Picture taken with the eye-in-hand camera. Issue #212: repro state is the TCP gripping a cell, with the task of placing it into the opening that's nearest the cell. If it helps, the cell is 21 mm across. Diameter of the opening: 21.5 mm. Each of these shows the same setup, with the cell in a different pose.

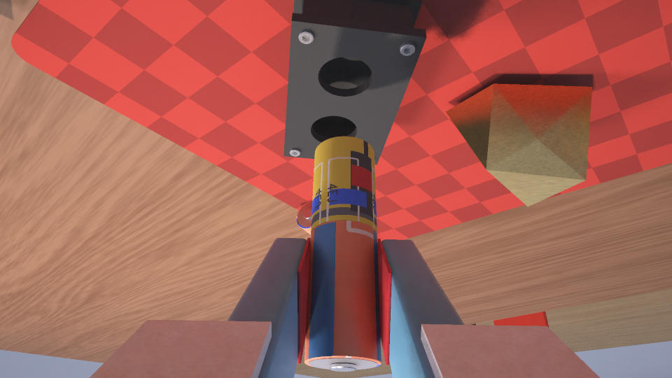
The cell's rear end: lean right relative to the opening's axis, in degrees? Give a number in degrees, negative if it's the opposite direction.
0
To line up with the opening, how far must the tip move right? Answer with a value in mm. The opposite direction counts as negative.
0
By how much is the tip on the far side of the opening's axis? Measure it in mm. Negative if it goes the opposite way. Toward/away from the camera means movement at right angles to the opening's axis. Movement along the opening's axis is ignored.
0
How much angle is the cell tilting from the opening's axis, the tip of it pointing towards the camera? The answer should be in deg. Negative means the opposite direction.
0

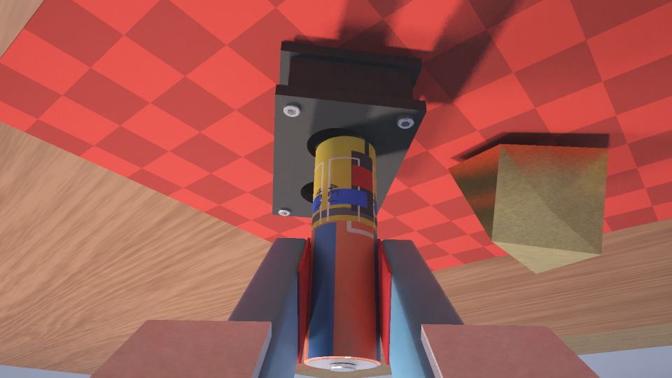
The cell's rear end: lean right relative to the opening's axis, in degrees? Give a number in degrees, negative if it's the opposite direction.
0
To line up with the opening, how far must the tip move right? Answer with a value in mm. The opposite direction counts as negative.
-3
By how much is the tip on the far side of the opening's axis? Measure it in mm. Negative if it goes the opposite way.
-1
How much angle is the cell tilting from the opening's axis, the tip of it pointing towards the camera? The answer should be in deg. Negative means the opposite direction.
0

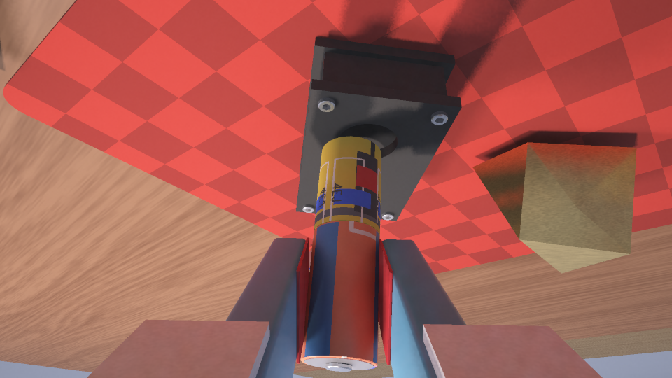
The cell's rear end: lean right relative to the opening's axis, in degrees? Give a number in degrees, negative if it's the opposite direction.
-2
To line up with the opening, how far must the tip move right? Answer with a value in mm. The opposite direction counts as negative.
6
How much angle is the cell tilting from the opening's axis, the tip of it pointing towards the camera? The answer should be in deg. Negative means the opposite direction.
0

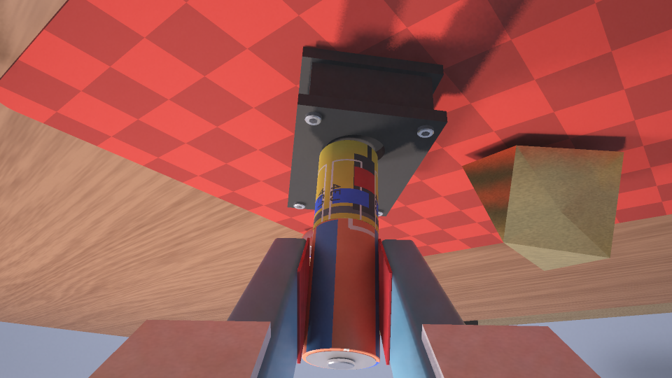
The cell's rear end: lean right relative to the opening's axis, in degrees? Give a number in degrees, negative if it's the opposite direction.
0
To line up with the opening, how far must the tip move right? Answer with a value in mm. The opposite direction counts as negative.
2
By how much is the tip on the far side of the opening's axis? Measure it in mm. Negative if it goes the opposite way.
1
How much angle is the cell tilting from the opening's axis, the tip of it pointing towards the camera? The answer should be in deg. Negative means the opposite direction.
-10

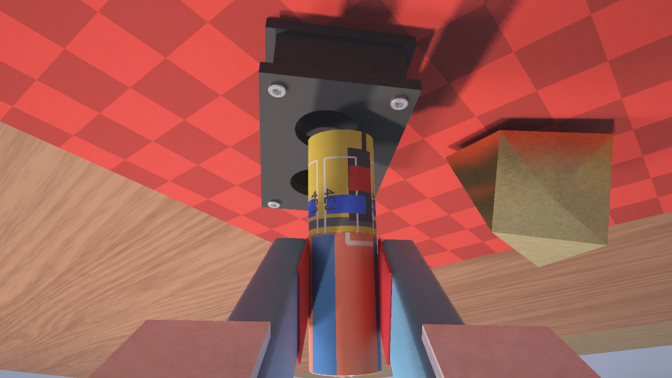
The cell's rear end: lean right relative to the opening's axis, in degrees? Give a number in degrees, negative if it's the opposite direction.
2
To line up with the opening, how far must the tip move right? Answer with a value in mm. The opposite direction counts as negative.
-5
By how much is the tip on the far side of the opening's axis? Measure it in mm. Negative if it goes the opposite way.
-3
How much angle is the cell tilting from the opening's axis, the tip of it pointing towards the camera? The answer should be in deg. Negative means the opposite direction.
17

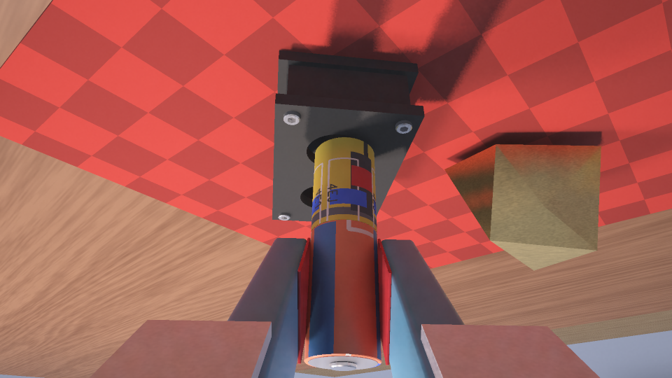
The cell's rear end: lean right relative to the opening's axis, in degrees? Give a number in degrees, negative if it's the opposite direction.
-1
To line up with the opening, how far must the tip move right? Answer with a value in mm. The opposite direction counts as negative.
-3
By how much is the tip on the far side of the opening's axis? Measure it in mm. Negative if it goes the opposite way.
-2
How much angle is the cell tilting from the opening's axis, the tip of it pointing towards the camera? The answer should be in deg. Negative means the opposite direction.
-2

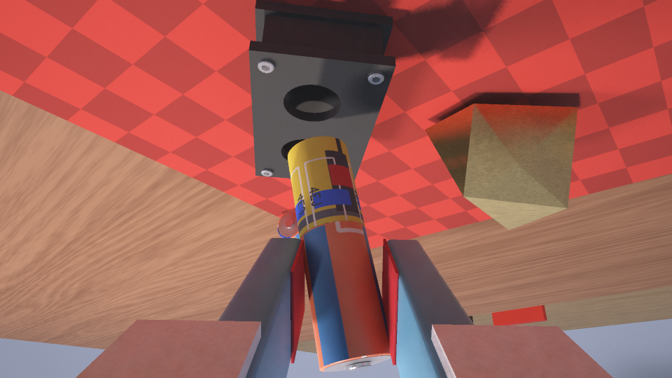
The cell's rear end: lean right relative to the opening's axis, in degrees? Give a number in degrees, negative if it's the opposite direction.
11
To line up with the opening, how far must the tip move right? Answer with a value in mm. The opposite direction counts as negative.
-3
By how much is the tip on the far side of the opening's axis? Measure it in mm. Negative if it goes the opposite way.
0
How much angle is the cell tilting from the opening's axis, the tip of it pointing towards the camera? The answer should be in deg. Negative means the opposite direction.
-2

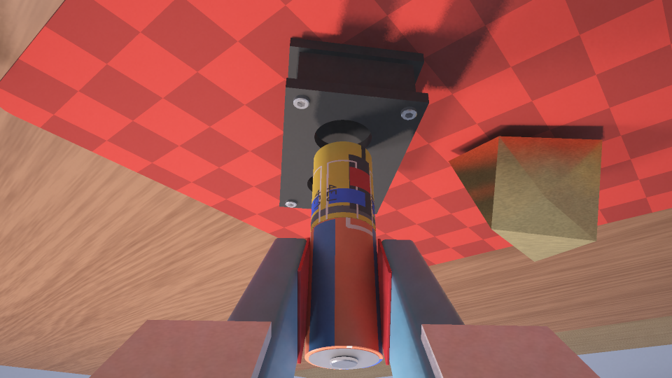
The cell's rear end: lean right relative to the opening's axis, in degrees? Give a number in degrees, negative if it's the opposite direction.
1
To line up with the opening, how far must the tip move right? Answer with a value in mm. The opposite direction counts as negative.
0
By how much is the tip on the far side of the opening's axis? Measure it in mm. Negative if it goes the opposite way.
0
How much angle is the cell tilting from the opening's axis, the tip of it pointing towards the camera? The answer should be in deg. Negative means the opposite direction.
-6
